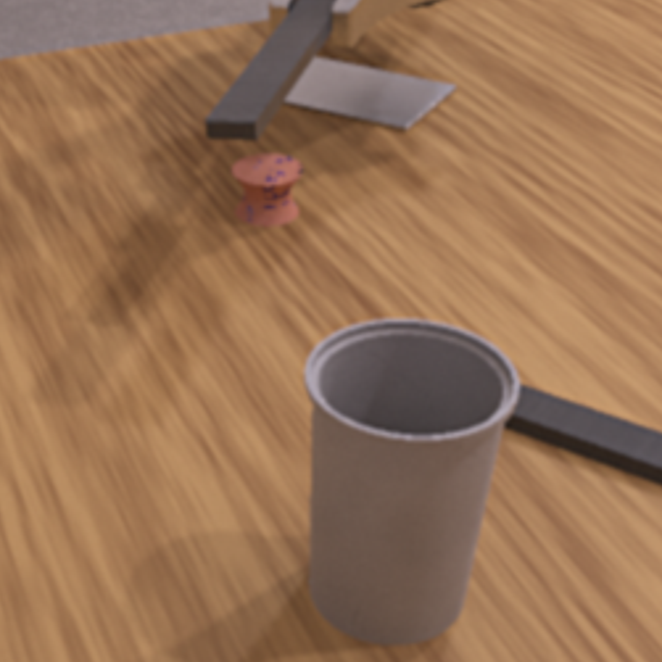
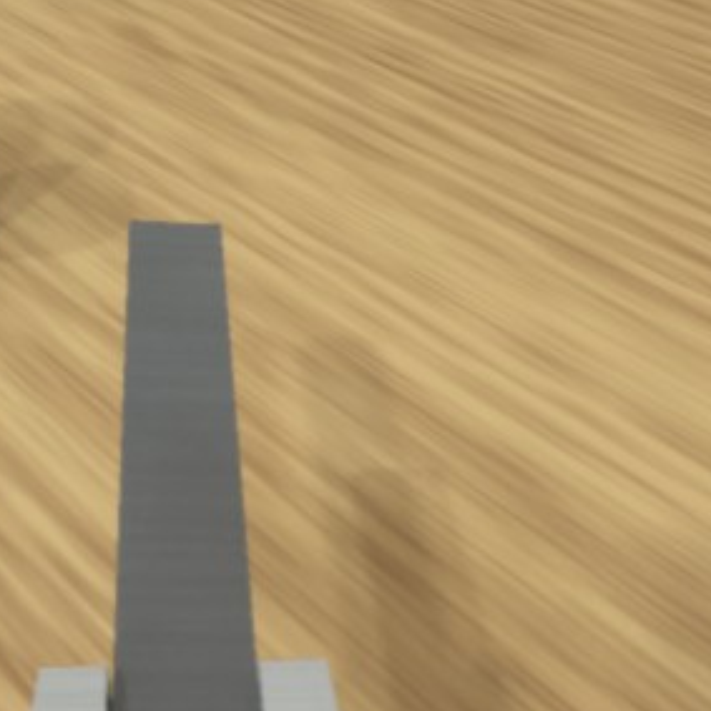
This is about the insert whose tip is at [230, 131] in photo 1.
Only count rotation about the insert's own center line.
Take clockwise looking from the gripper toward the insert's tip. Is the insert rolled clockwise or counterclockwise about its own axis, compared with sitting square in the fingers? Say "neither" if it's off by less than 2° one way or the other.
Clockwise

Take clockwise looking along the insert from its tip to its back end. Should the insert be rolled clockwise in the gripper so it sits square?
Yes
